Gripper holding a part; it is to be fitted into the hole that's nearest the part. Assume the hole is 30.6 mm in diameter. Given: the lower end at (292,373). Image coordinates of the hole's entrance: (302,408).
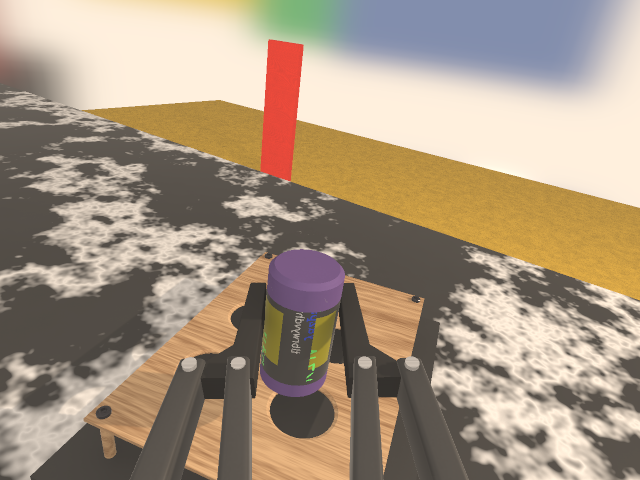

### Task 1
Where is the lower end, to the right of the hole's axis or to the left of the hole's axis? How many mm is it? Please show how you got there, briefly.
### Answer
Lower end at (292,373), hole at (302,408)
Gap along the axis ≈ 22.9 mm
Pushed straight in, it lands at (288,410)
Its miss has a component of 14.0 px to the left
Scale that way ≈ 2.15 px/mm
Offset = 14.0 / 2.15 = 6.5 mm
So: 6.5 mm left
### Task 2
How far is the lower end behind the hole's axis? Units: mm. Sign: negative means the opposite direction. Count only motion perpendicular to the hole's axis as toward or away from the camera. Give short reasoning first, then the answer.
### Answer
Lower end at (292,373), hole at (302,408)
Gap along the axis ≈ 22.9 mm
Pushed straight in, it lands at (288,410)
Its miss has a component of 3.9 px toward the viewer
Scale that way ≈ 1.76 px/mm
Offset = 3.9 / 1.76 = 2.2 mm
So: -2.2
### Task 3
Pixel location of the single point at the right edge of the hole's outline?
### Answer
(334,412)
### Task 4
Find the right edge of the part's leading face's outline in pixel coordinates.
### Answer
(321,377)
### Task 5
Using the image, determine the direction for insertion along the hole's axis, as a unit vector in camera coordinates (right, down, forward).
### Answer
[-0.12, 0.89, 0.45]
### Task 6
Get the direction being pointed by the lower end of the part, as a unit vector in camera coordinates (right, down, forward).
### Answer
[-0.13, 0.89, 0.45]
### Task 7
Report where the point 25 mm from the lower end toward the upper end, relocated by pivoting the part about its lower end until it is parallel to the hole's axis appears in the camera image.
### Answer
(298,328)
